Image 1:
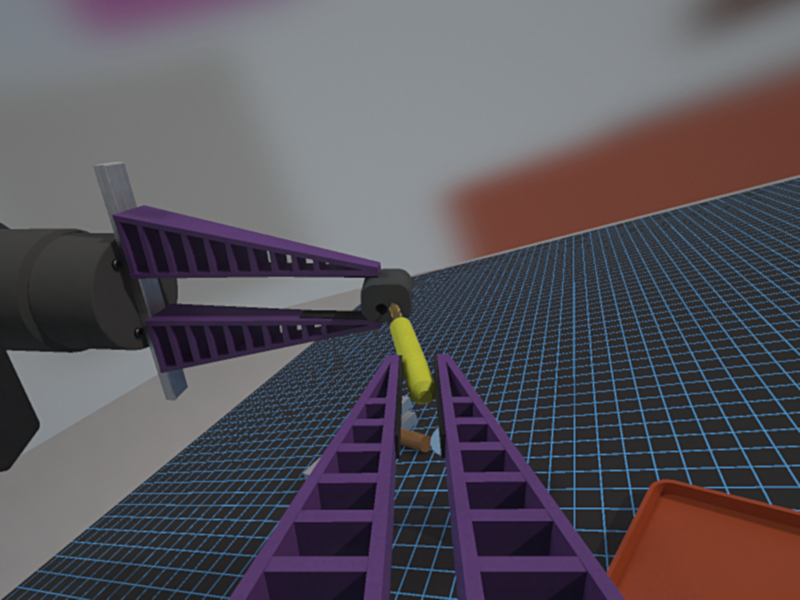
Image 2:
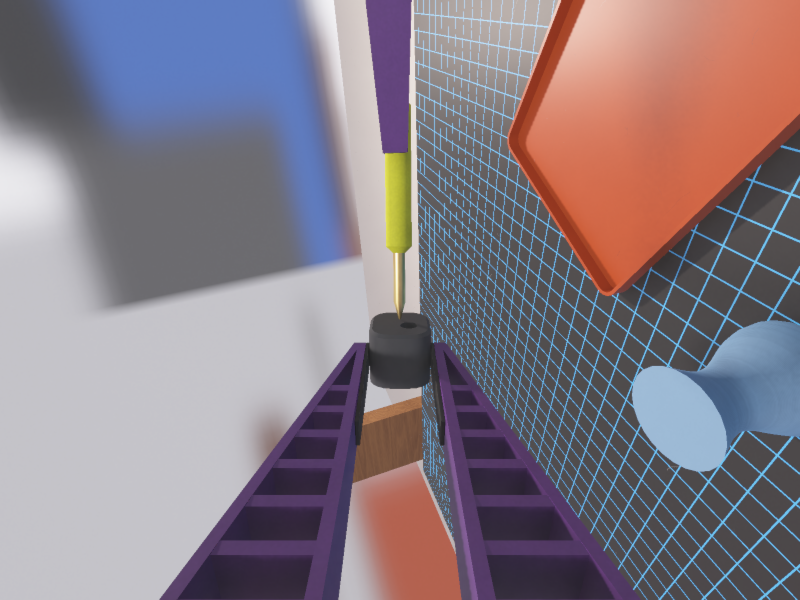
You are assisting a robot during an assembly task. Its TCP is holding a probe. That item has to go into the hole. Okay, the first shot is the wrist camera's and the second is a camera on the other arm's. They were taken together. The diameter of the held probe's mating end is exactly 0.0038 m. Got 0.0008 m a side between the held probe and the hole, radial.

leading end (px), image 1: (392, 303)
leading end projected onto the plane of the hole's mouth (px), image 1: (392, 303)
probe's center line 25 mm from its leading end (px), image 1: (401, 329)
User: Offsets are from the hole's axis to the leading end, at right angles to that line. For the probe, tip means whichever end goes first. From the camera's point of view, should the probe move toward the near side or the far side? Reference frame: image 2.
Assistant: Toward the near side.
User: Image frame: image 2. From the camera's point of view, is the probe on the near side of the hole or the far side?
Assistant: The far side.
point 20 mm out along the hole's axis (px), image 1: (378, 331)
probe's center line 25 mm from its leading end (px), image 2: (398, 240)
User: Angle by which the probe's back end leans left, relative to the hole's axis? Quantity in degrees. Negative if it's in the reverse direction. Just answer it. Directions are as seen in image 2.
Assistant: 1
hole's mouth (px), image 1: (381, 309)
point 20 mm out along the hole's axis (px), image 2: (409, 262)
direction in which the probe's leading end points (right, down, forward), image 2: [0.01, 0.99, 0.12]
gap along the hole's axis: 0.2 mm
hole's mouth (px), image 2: (408, 325)
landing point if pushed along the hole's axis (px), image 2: (399, 320)
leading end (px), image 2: (399, 319)
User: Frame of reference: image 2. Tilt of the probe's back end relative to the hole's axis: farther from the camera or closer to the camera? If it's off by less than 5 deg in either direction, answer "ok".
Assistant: farther
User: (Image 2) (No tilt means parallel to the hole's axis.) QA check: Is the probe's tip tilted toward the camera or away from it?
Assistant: The tip is tilted 10° toward the camera.
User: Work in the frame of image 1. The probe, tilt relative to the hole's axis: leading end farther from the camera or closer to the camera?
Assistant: farther
